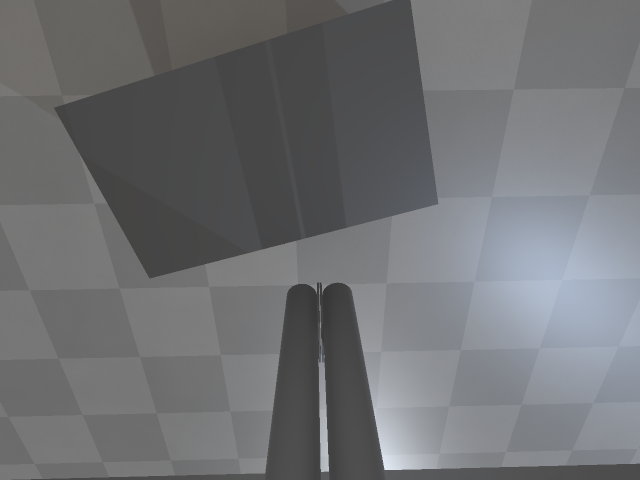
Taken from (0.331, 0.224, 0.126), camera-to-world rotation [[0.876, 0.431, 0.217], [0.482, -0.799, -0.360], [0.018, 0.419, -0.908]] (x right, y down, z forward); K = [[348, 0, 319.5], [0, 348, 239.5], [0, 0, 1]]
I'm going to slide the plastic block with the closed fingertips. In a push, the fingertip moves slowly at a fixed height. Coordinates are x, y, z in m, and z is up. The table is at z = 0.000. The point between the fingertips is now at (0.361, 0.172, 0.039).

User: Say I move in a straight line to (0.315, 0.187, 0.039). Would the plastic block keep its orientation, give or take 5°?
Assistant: No.

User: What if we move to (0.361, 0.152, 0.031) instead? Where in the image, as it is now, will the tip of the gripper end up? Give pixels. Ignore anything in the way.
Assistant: (291, 328)

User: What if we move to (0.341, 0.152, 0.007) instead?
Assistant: (249, 270)
